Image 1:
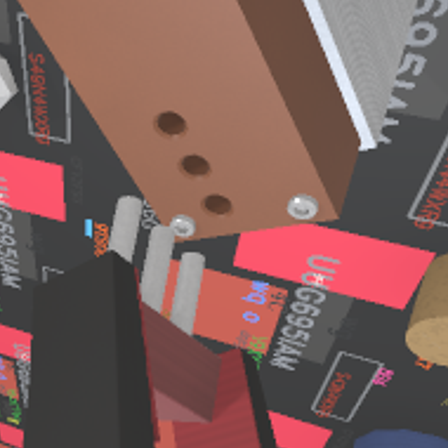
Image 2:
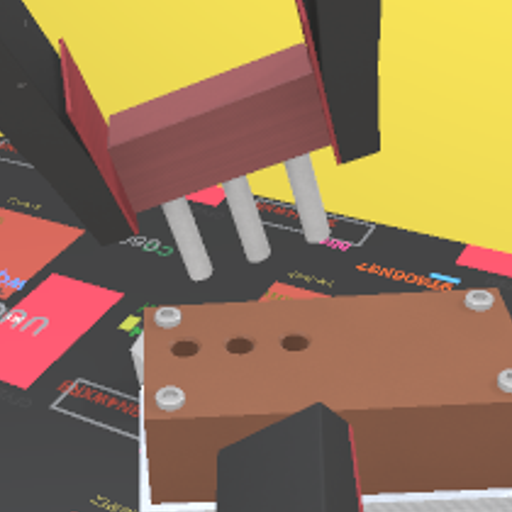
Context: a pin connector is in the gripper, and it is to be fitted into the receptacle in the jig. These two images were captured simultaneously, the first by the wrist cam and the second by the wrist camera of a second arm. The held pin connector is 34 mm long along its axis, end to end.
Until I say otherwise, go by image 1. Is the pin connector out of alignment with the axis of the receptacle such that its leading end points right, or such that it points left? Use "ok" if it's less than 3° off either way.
Left

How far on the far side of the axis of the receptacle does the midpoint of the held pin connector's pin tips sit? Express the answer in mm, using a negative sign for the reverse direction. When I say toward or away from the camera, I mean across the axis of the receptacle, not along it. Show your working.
Image 1: leading end at (163, 231), receptacle at (194, 167)
Image 2: leading end at (259, 254), receptacle at (239, 343)
Let g be the gap along the axis, d the offset away from image 1's camera, and s the offset to the right in image 1
s ≈ -0.6 mm
In image 1 it looks 13.5 mm out along the axis: 0.71 g + 0.71 d = 13.5
In image 2 it looks 3.7 mm across the axis (right is positive): -0.78 d - 0.63 s = 3.7
Solving: g = 23.3 mm, d = -4.3 mm
So: -4.3

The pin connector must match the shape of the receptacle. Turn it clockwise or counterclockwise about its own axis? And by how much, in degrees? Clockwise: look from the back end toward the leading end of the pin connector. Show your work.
Across its leading end, its midline runs from (154, 232) to (172, 229)
Matched to the receptacle, that would run from (154, 232) to (172, 229)
So it's rolled about 0°
So: 0°

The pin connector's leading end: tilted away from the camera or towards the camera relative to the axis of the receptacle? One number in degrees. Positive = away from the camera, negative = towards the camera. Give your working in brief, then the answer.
Leading end at (163, 231)
10 mm back along its center line: (154, 276)
If it were straight, that would be at (147, 268)
The difference has a component of 6.7 px away from the camera
At about 3.11 px/mm, that's 6.7 / 3.11 = 2.2 mm
Its back end leans asin(2.2 / 10) = 13° that way, so its leading end points towards the camera
So: -13
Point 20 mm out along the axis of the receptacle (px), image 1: (165, 233)
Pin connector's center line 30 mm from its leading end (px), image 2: (212, 115)
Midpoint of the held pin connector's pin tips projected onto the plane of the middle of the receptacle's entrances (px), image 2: (256, 349)
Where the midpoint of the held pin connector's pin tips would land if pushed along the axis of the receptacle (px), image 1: (197, 153)
